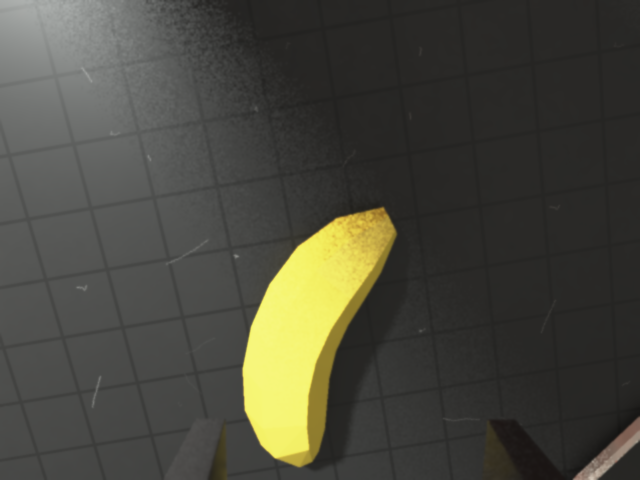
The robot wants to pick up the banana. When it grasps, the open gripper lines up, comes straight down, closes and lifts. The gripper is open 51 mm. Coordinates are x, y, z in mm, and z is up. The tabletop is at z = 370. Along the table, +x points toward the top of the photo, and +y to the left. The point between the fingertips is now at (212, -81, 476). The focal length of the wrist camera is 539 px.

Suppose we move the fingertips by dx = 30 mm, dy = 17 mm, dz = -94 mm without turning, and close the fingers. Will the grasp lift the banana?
No.

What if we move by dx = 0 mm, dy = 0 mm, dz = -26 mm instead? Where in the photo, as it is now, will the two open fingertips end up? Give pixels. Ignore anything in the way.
(242, 398) and (450, 399)

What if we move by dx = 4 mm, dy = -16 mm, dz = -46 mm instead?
(306, 349) and (488, 350)

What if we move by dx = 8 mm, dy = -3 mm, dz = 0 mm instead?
(239, 430) and (499, 431)
